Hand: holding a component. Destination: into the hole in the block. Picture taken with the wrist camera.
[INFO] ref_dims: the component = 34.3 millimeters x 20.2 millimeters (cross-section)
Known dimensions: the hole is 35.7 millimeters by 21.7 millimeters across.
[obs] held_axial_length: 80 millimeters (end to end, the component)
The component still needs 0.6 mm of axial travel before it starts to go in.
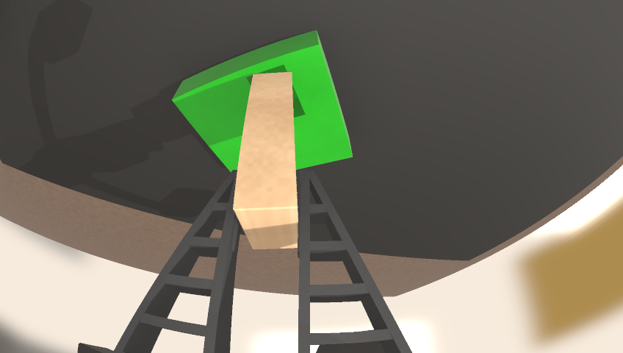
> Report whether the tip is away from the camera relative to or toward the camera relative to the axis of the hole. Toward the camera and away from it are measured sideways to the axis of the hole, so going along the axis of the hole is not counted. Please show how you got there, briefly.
Tip at (274, 98), hole at (277, 96)
Gap along the axis ≈ 0.6 mm
Pushed straight in, it lands at (274, 97)
Its miss has a component of 1.7 px away from the camera
Scale that way ≈ 1.44 px/mm
Offset = 1.7 / 1.44 = 1.2 mm
Answer: away
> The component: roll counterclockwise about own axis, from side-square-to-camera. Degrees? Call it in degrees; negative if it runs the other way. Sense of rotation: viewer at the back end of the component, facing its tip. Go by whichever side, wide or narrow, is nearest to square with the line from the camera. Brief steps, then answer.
Across its tip, its midline runs from (257, 99) to (292, 97)
Square to the camera, that would run from (257, 98) to (291, 99)
So it's rolled about 7° counterclockwise
Answer: 7
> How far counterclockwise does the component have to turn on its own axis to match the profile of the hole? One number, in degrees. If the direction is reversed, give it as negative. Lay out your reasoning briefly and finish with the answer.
Across its tip, its midline runs from (257, 99) to (292, 97)
Matched to the hole, that would run from (259, 103) to (291, 93)
So it's rolled about 18° clockwise
Answer: 18
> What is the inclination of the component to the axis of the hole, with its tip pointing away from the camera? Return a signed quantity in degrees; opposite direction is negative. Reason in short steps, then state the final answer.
If it were straight, the component would be seen about 36° from end-on
It's seen about 36° from end-on
Its back end leans 36 - 36 = 0°
Answer: 0
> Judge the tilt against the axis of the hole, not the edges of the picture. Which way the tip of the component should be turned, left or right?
It should be turned to the right.
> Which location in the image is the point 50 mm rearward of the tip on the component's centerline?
(272, 167)
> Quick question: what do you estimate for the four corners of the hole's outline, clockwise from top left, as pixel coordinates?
(246, 77), (283, 64), (305, 114), (271, 123)
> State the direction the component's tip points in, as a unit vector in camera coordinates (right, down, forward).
[-0.07, -0.80, 0.60]
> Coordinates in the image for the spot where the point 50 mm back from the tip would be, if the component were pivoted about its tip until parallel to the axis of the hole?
(267, 167)
